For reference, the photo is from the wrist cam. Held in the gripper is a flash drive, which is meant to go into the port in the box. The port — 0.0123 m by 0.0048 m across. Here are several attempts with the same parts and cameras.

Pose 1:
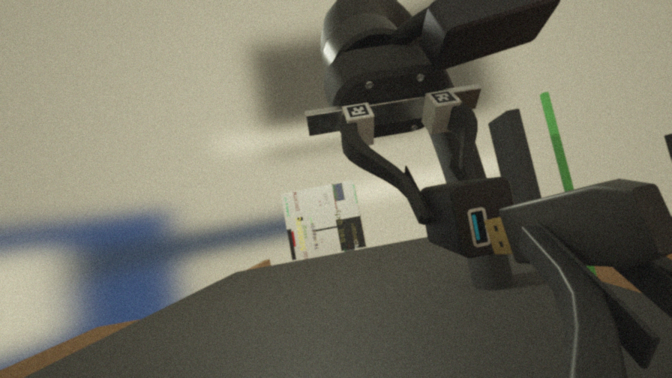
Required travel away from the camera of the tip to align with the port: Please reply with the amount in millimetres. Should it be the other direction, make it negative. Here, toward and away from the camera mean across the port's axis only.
-0.9
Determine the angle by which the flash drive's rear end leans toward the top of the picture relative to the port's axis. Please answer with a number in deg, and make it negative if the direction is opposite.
+11
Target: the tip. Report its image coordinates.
[494, 236]
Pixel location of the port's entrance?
[479, 227]
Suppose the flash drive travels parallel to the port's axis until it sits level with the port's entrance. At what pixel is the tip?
[480, 232]
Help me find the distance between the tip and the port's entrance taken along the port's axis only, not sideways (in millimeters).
9.1 mm

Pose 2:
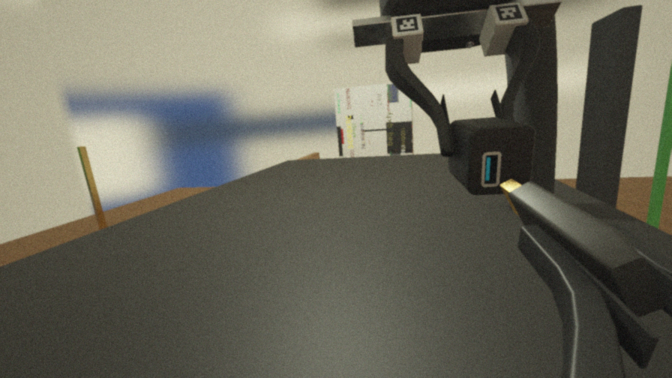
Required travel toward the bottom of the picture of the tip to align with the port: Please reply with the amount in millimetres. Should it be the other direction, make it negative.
-4.1
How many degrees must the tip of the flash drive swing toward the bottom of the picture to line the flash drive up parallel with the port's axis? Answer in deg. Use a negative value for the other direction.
0
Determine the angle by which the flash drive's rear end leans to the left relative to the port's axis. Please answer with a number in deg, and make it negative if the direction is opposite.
0
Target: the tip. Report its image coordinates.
[512, 195]
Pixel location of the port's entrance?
[491, 169]
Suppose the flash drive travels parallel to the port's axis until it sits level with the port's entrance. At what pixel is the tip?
[490, 179]
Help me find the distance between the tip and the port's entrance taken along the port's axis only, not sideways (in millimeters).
20.5 mm

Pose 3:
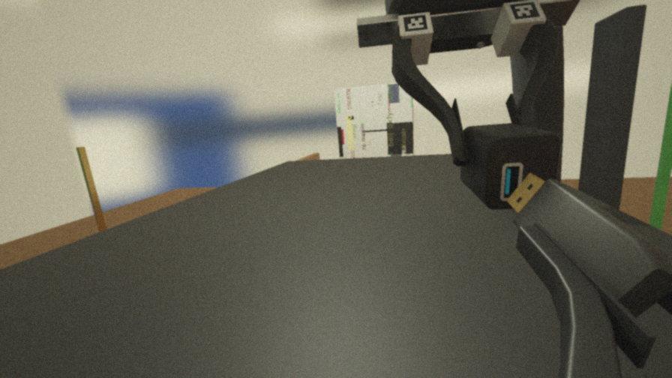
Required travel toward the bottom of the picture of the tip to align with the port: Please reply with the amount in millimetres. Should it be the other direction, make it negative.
0.0
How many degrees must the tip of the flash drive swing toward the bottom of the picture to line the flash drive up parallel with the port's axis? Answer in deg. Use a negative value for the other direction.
+5
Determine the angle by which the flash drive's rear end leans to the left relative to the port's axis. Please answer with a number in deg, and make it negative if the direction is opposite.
+2
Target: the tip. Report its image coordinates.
[523, 189]
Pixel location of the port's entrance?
[511, 182]
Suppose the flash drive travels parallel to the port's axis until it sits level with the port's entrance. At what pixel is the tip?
[511, 182]
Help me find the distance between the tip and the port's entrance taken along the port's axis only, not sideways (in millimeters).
9.0 mm

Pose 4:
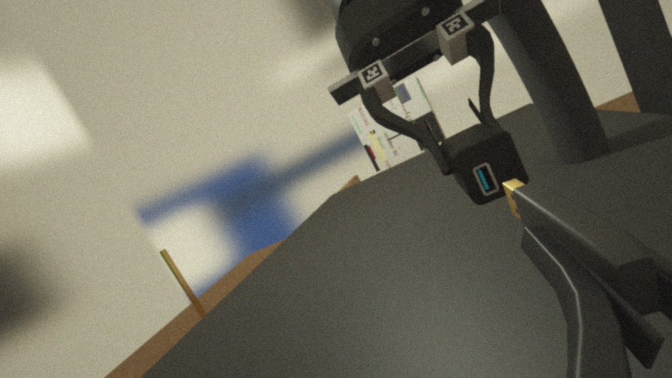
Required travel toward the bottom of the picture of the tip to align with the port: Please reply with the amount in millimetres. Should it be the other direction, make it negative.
+2.5
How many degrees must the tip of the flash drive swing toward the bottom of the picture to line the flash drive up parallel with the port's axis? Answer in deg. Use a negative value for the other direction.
+1
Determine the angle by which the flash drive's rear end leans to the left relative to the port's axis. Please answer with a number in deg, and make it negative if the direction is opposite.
-2
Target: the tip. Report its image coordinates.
[513, 195]
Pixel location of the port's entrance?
[486, 179]
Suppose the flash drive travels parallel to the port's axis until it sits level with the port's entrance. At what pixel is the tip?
[485, 173]
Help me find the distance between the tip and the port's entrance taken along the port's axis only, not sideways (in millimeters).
30.2 mm

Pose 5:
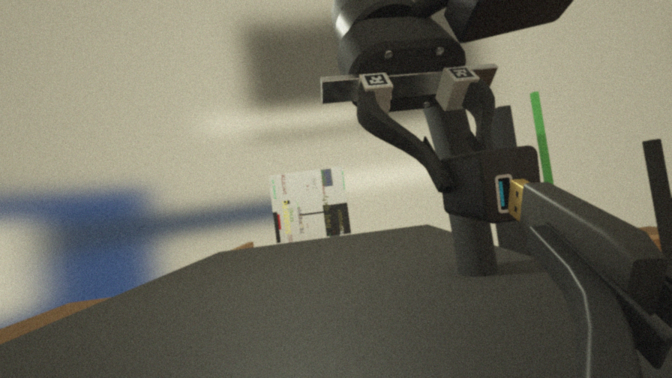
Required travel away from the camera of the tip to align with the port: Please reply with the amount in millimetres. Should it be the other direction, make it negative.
+4.0
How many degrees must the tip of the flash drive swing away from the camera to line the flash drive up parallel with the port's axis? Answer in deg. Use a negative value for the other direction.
-12
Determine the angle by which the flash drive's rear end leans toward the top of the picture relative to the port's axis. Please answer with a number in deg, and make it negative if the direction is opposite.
-17
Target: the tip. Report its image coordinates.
[515, 195]
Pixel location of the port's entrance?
[505, 193]
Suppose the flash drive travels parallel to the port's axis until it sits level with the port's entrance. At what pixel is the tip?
[495, 194]
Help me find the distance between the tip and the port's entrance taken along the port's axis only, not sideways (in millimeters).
10.7 mm

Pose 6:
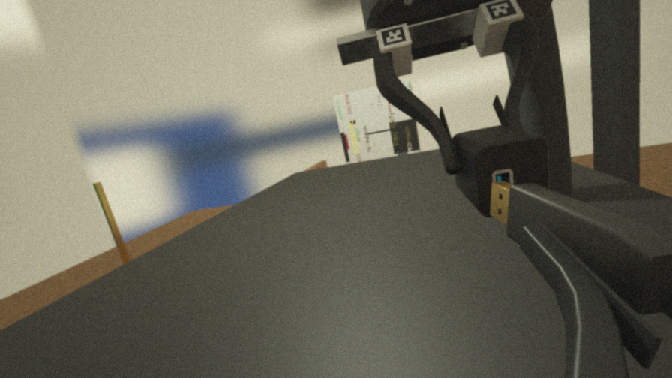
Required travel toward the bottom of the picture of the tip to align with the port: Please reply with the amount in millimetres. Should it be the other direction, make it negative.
-1.1
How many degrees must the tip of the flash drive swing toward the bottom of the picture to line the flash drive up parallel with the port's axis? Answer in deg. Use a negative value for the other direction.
-2
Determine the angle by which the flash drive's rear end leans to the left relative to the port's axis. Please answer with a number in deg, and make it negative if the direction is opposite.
-10
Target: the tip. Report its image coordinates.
[496, 198]
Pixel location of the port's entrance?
[503, 188]
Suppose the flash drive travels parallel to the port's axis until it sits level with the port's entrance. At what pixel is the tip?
[488, 191]
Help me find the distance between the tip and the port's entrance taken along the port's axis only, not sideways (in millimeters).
7.5 mm

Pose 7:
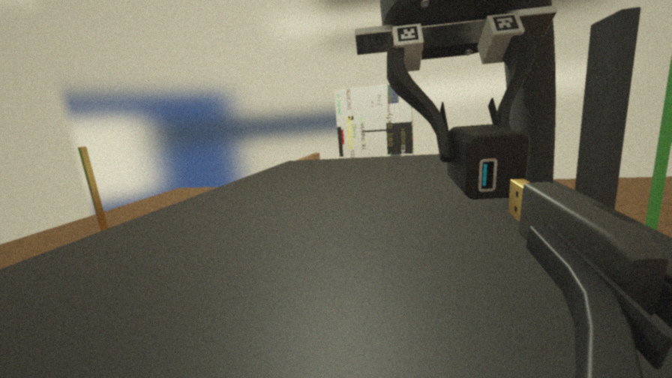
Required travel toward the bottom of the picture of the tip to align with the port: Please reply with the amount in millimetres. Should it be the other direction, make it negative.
0.0
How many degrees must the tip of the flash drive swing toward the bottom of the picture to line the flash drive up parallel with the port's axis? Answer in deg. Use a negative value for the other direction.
0
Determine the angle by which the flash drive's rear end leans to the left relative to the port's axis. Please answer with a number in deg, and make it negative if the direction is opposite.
0
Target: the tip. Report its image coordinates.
[515, 195]
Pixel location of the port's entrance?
[487, 175]
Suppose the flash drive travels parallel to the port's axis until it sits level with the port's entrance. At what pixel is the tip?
[487, 175]
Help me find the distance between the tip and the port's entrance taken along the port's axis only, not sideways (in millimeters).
26.4 mm
